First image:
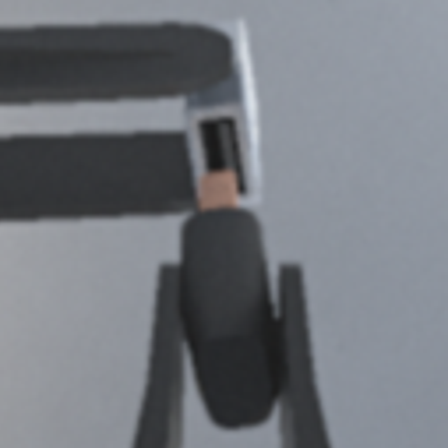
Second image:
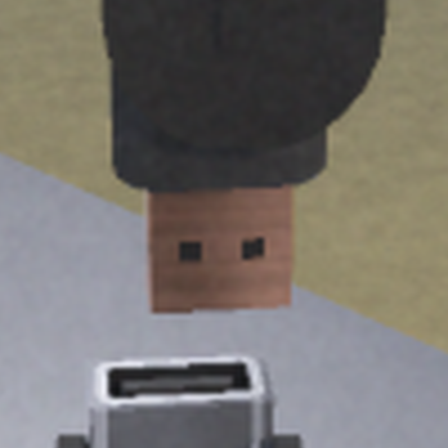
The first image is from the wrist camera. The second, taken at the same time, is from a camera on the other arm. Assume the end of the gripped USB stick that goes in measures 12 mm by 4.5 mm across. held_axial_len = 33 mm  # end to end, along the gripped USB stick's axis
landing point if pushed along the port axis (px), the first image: x=223, y=179
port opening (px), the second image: x=178, y=380
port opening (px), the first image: x=222, y=158
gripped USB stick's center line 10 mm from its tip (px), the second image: x=218, y=191
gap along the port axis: 8.0 mm
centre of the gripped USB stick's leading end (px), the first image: x=222, y=211
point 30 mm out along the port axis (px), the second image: x=178, y=55

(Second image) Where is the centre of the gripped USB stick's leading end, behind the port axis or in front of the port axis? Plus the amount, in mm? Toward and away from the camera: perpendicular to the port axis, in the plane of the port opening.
in front, 0.1 mm
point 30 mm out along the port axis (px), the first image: x=222, y=293

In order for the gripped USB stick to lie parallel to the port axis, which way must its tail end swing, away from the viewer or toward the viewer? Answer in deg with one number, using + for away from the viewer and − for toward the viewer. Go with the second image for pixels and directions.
-2

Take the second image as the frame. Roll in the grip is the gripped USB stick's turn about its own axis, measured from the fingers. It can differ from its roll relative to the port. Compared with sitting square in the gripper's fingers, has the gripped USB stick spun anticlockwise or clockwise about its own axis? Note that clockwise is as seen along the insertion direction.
anticlockwise
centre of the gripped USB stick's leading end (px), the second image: x=218, y=300
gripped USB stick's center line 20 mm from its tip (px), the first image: x=229, y=305
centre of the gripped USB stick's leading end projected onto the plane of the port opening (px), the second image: x=217, y=380

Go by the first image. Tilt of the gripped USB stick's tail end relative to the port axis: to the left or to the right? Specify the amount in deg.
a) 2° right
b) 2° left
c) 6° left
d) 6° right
a

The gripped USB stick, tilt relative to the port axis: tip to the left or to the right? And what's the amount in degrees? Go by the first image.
left, 2°
